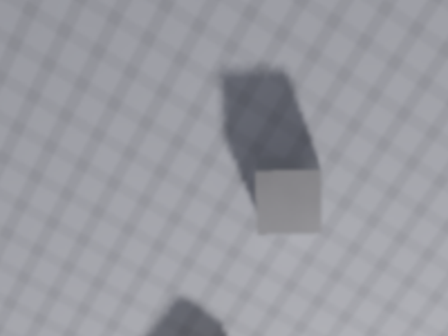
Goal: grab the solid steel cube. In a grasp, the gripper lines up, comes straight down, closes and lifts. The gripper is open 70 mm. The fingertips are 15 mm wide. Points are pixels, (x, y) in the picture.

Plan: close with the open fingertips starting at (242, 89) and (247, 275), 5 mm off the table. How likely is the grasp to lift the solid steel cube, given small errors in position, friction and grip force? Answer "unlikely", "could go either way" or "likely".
could go either way
